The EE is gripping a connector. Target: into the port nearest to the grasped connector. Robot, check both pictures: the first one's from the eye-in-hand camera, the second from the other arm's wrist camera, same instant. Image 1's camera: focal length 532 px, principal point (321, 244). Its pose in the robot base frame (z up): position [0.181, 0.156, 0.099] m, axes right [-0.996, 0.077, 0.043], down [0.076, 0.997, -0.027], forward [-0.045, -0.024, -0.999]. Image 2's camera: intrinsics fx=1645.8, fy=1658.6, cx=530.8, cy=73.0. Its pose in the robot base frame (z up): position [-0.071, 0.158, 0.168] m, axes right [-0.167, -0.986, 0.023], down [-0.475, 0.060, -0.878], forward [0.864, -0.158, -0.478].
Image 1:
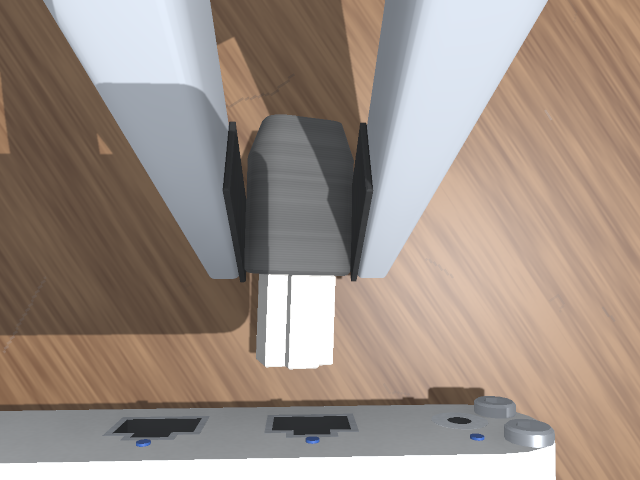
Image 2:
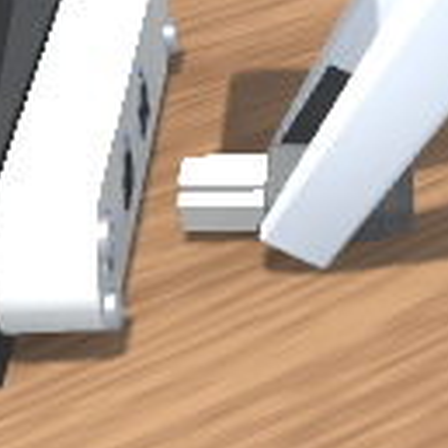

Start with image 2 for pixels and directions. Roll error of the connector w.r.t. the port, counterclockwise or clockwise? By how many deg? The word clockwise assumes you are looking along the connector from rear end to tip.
17.0° counterclockwise

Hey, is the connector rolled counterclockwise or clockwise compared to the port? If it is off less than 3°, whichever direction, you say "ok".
counterclockwise

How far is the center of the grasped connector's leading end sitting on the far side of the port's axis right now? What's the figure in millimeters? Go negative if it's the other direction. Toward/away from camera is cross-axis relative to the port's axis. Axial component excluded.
4.9

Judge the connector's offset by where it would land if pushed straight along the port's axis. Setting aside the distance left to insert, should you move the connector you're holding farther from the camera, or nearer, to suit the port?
Nearer

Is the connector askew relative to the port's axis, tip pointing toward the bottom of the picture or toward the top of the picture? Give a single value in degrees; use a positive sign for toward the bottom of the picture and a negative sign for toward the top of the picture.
-1.0

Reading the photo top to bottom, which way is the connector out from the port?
Toward the bottom

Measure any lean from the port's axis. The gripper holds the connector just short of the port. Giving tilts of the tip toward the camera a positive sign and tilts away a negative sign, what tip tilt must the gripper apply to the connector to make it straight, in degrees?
+1.8°

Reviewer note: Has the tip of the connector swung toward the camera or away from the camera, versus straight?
The tip has swung 1.8° away from the camera.

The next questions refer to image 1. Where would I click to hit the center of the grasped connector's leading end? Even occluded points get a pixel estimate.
(293, 362)

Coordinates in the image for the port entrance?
(311, 423)

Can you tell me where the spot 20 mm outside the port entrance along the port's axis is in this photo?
(310, 297)

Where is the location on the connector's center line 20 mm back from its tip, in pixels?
(297, 244)

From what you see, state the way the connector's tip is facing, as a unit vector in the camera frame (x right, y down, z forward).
[-0.03, 1.00, -0.03]

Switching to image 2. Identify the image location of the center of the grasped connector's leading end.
(183, 193)

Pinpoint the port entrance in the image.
(128, 180)

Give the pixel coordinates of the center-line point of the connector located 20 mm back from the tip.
(296, 192)

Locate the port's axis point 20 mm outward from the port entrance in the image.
(244, 177)

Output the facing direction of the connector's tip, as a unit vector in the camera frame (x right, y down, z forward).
[-1.00, 0.01, -0.06]

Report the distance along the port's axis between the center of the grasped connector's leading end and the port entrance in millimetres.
8.7 mm

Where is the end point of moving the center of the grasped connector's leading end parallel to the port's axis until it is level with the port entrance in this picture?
(133, 195)

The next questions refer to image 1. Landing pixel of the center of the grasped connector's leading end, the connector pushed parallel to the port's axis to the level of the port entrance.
(293, 414)

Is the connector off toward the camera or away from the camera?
away from the camera
